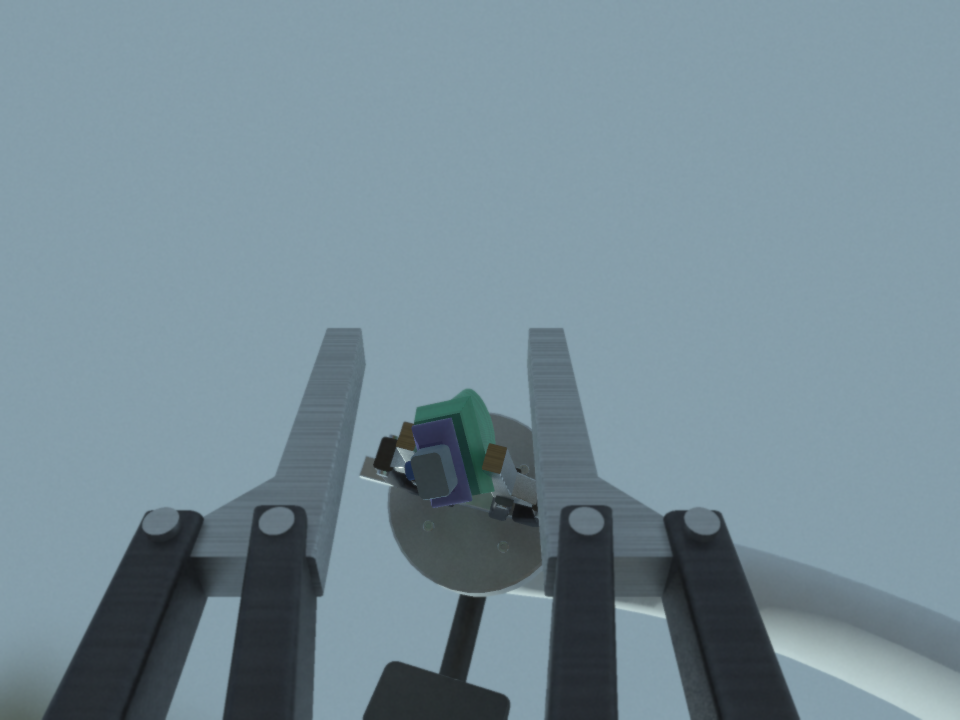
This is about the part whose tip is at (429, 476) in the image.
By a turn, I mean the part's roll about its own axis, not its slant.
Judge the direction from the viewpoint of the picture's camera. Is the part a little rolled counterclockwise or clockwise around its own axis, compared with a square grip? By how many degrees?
Counterclockwise, 26°
